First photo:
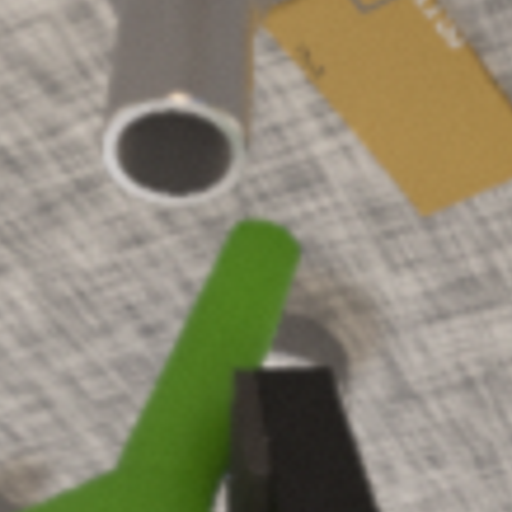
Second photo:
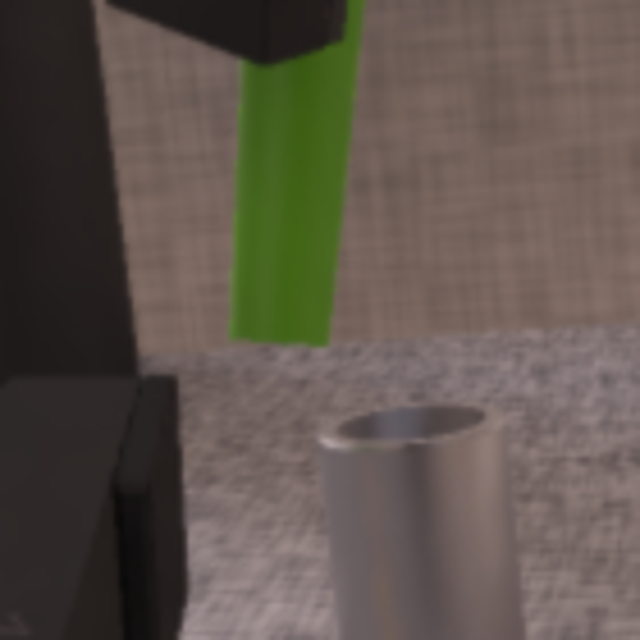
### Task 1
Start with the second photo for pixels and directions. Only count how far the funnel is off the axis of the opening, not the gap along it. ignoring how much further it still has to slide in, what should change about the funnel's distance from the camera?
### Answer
make it farther
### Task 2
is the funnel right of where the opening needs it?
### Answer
no
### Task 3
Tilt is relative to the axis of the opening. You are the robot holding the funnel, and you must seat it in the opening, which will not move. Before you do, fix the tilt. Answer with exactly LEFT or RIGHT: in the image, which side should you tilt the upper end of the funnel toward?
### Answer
LEFT
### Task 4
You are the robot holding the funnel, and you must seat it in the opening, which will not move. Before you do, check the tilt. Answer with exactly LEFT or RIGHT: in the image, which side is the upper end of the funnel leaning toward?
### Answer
RIGHT
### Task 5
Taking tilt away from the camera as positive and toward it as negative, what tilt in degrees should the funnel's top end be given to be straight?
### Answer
-10°
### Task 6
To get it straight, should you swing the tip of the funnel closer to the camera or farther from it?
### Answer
farther
